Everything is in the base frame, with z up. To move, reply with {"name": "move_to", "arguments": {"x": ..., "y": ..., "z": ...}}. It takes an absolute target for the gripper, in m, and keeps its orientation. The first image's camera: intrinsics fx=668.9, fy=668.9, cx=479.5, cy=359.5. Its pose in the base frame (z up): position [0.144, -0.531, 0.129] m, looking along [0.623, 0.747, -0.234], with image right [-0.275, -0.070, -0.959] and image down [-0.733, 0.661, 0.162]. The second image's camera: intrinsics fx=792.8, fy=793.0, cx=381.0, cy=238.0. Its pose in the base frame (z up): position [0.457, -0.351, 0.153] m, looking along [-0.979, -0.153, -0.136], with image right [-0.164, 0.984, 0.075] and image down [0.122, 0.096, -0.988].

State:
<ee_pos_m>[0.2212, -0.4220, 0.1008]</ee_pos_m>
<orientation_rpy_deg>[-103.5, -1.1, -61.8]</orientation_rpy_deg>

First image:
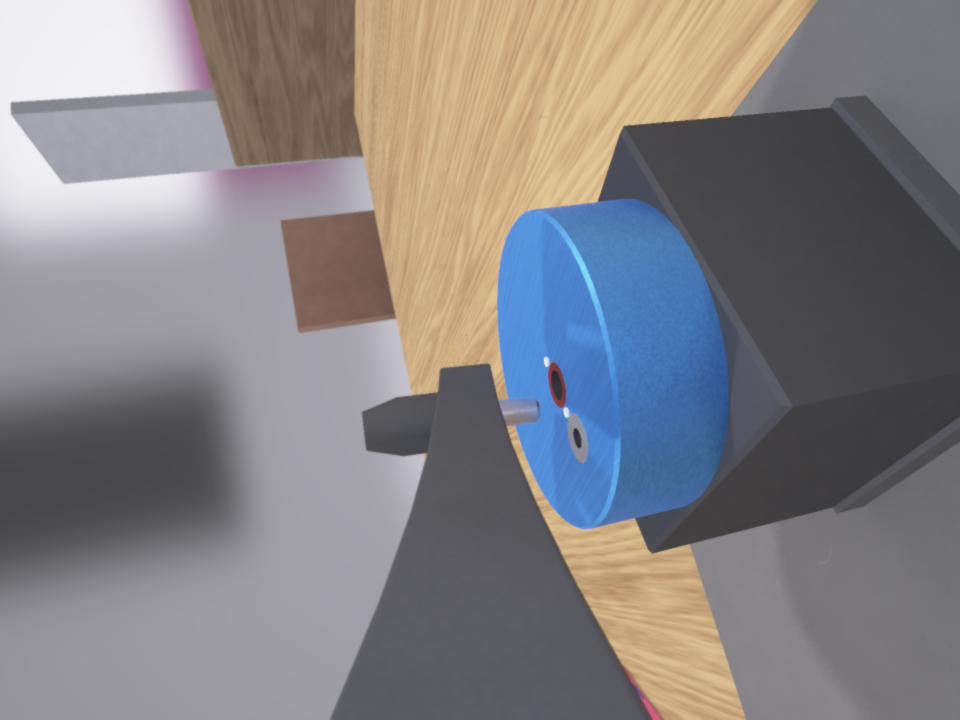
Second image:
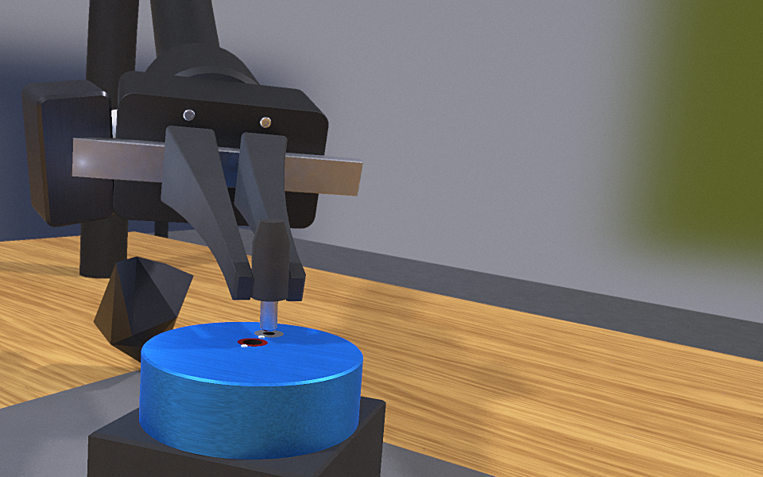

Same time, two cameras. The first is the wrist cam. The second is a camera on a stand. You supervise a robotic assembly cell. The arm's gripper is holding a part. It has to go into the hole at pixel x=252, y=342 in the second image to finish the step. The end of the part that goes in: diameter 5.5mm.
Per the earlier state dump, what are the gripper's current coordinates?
[0.2212, -0.4220, 0.1008]
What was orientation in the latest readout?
[-103.5, -1.1, -61.8]
